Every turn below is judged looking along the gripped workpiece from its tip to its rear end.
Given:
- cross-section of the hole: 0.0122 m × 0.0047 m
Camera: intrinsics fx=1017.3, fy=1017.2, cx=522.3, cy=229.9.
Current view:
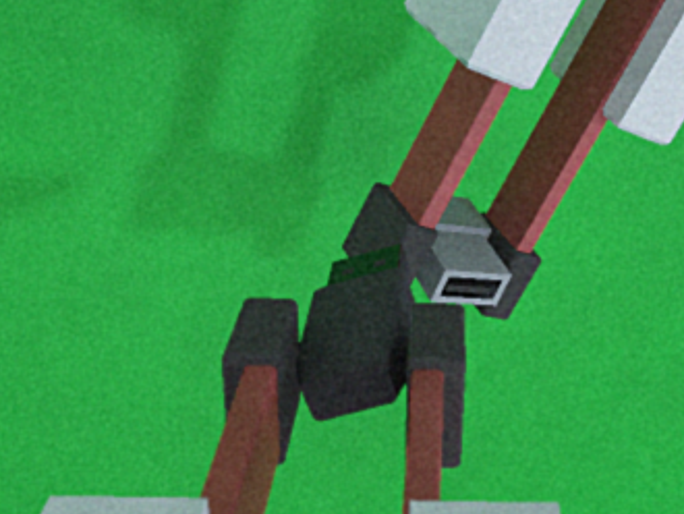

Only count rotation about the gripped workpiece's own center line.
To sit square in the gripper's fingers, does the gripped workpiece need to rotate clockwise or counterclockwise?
counterclockwise
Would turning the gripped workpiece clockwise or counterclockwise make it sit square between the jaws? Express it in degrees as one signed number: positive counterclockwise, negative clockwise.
19
